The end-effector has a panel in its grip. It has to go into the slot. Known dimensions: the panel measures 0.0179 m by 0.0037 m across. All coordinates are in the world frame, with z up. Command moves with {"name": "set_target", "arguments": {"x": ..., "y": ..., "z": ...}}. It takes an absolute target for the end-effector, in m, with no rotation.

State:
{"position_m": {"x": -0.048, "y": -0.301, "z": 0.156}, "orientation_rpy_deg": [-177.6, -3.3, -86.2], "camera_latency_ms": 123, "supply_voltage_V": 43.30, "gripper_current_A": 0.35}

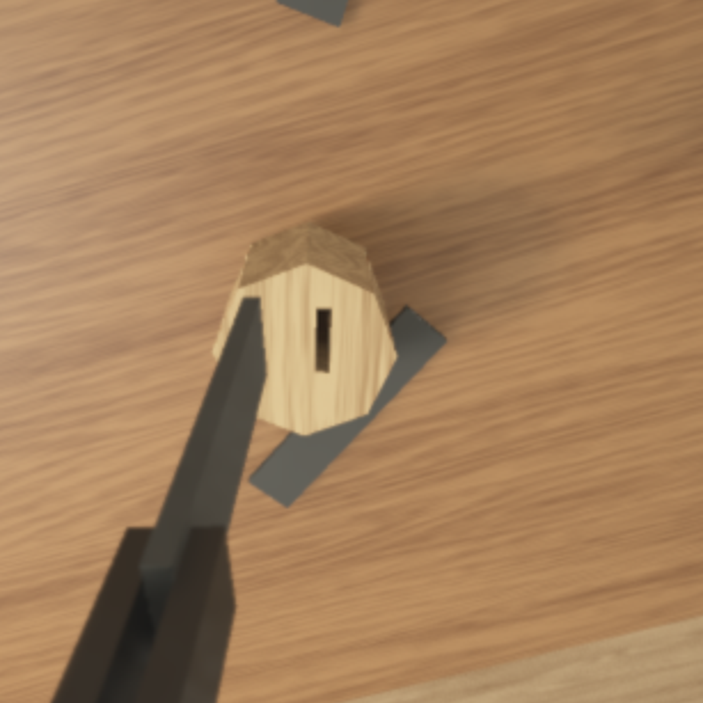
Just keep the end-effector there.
{"name": "set_target", "arguments": {"x": -0.048, "y": -0.301, "z": 0.156}}
